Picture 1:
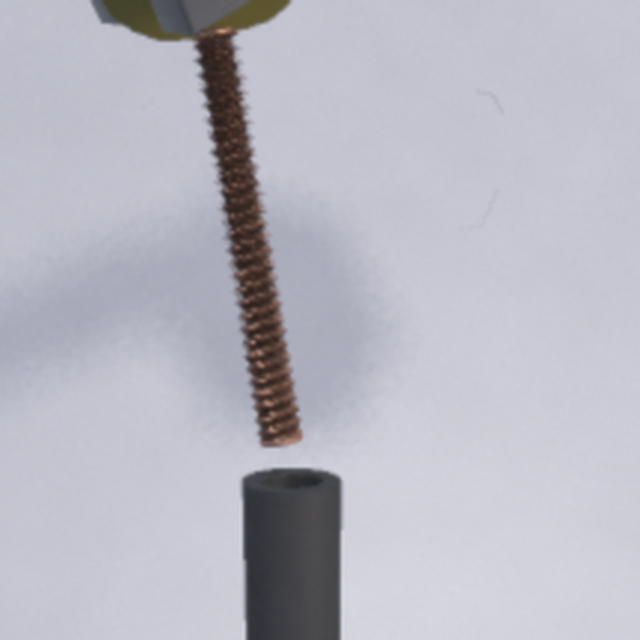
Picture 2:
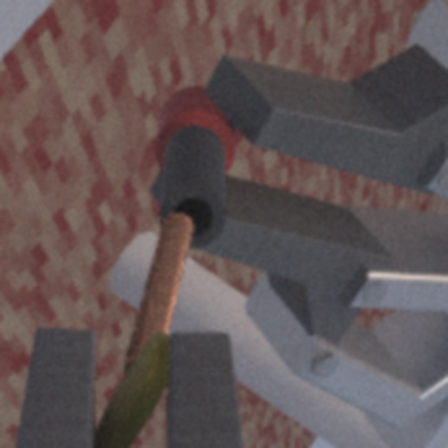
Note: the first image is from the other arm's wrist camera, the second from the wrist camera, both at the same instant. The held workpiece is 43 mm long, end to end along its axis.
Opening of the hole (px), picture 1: (291, 480)
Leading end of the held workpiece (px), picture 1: (281, 442)
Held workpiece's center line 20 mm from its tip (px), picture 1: (239, 188)
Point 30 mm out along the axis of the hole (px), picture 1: (288, 84)
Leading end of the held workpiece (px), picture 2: (177, 226)
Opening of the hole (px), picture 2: (192, 217)
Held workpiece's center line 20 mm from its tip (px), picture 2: (154, 314)
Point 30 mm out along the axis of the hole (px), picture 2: (187, 325)
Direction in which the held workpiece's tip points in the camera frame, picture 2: [0.16, -0.62, 0.77]
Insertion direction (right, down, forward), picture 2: [0.06, -0.52, 0.85]
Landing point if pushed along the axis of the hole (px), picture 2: (178, 217)
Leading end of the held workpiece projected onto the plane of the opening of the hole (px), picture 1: (282, 475)
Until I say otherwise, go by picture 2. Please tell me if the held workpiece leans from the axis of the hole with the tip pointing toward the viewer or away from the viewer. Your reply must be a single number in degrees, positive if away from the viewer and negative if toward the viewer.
-7.2
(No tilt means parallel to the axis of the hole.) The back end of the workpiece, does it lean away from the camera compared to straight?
Yes
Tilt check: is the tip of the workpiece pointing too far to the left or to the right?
right
